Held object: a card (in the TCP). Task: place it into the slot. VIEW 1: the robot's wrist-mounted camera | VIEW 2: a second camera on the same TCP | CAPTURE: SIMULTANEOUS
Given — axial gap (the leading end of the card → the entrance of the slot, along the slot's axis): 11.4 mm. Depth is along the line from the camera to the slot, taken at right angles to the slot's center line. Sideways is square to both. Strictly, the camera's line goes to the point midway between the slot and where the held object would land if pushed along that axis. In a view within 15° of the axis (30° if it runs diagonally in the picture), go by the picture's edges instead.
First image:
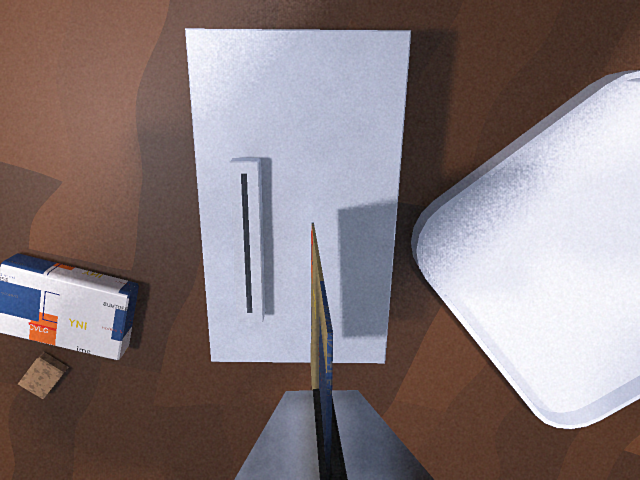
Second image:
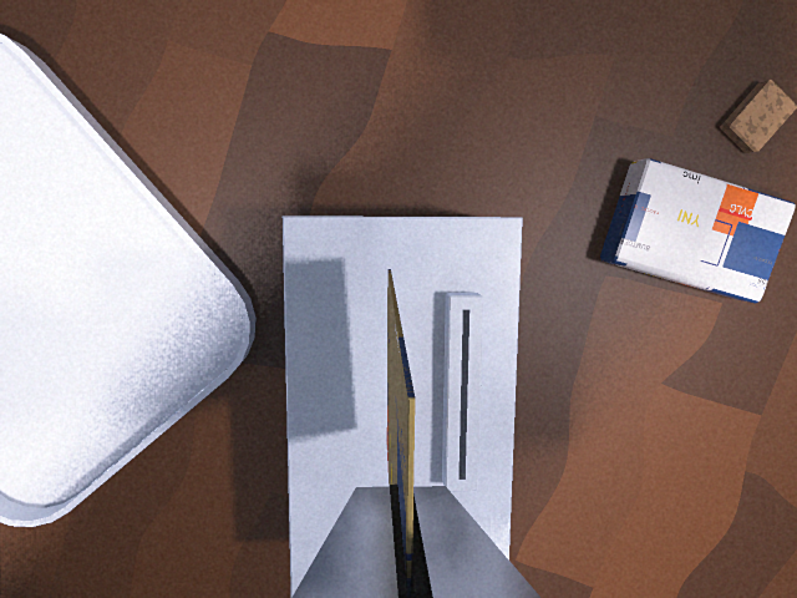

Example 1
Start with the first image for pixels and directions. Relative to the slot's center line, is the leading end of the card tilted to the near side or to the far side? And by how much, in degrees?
Far side, 6°
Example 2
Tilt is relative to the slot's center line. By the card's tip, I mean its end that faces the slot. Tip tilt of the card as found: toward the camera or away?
As found, the tip is tilted 6° away from the camera.
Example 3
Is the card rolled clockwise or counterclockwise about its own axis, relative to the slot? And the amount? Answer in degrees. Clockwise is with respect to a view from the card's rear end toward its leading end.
0°
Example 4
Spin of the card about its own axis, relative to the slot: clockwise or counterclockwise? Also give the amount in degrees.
0°
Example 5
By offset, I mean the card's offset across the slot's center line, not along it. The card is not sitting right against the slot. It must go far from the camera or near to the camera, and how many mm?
Near to the camera, by 9.9 mm.
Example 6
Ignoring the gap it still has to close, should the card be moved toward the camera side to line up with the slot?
Yes
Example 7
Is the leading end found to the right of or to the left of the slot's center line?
Right
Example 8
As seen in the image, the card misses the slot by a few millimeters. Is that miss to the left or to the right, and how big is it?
To the right, 26.5 mm
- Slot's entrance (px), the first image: (246, 247)
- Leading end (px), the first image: (312, 296)
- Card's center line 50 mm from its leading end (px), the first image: (318, 369)
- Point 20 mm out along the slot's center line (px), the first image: (238, 268)
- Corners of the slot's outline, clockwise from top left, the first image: (240, 174), (246, 174), (252, 312), (246, 312)
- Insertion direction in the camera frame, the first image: [0.00, -0.33, 0.94]
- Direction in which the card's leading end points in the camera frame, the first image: [-0.02, -0.24, 0.97]
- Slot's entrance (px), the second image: (464, 396)
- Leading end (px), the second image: (388, 361)
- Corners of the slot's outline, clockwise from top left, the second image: (462, 310), (469, 310), (465, 478), (458, 478)
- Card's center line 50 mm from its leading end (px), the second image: (396, 450)
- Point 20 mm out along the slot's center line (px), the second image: (478, 419)
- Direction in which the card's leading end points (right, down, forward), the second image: [-0.02, -0.24, 0.97]
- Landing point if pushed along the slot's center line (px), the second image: (386, 352)
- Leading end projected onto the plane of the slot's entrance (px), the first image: (312, 282)
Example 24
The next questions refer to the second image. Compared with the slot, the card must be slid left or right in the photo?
Right
